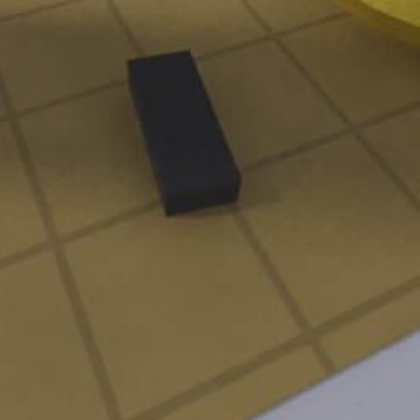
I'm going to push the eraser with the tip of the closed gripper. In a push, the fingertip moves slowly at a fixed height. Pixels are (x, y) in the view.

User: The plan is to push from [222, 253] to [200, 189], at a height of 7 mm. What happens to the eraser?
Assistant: It slides along with almost no turn.
